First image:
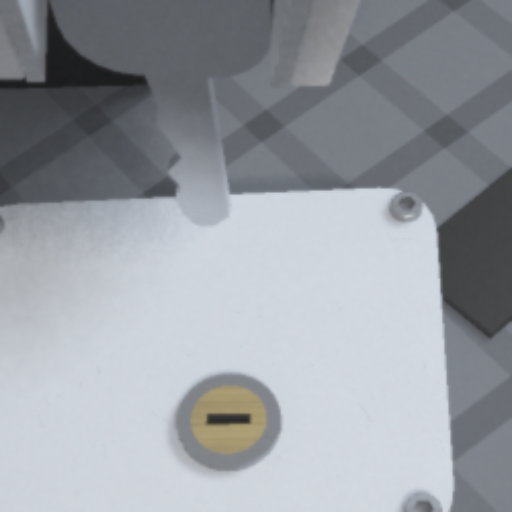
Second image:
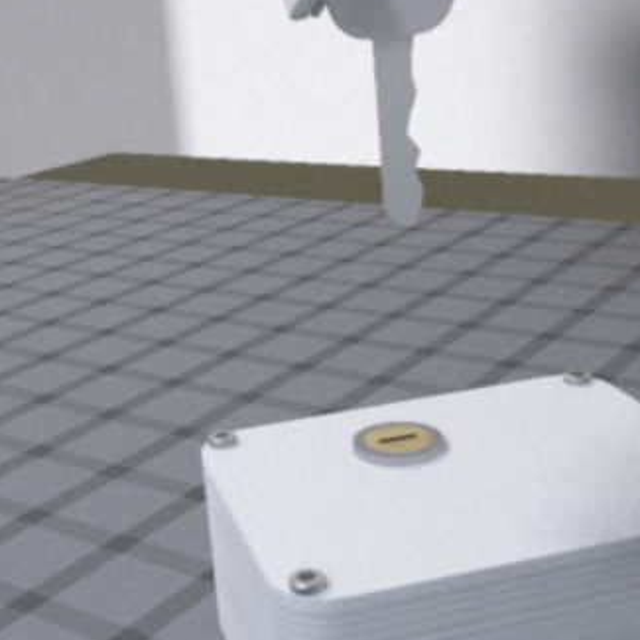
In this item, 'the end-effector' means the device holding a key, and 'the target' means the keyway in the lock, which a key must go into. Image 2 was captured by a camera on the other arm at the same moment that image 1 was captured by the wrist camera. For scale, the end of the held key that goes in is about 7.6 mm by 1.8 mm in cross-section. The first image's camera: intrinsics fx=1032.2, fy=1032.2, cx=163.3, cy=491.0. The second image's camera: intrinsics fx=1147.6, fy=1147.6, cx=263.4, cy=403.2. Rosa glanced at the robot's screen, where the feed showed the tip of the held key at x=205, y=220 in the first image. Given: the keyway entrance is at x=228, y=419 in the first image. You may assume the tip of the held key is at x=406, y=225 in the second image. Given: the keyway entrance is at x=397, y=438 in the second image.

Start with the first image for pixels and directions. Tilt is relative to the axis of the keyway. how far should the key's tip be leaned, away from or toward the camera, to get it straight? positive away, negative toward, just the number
-7.2°
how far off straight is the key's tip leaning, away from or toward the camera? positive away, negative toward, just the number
+7.2°
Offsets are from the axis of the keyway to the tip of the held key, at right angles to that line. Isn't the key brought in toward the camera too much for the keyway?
No
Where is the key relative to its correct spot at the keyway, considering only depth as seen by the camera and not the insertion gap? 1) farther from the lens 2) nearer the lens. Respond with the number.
1
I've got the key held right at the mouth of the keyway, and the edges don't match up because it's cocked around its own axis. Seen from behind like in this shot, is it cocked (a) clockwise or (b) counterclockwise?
a
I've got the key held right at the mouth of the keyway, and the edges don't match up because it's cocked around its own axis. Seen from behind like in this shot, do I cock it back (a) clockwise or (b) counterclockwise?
b
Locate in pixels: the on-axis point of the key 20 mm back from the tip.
x=188, y=136
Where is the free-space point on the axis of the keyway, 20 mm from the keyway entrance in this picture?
x=219, y=363
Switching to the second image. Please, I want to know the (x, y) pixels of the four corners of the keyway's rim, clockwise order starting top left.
x=377, y=440, x=414, y=433, x=418, y=437, x=381, y=444
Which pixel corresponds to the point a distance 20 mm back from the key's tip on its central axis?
x=398, y=114
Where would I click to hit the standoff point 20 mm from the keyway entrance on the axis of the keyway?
x=394, y=346
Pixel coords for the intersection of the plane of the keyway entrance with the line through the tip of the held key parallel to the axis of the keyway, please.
x=413, y=453
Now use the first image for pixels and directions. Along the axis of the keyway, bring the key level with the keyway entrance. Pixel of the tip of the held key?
x=228, y=379
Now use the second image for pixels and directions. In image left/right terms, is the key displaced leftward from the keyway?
No
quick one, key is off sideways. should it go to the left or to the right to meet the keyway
to the left
